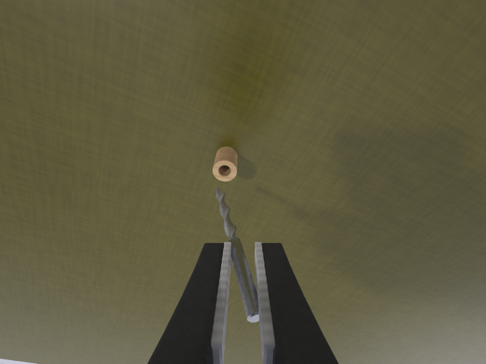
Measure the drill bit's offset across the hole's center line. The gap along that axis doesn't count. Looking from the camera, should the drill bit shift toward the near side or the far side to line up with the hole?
Near side
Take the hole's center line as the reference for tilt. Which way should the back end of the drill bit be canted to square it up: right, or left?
It should be canted left.
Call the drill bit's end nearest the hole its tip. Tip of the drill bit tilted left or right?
Left
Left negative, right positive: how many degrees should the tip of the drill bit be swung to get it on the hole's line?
14°
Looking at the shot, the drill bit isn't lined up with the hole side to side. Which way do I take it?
Right
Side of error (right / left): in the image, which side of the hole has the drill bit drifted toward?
Left
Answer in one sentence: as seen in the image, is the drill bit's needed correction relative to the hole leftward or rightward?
Its needed correction is rightward.
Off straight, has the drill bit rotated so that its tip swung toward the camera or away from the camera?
Away from the camera
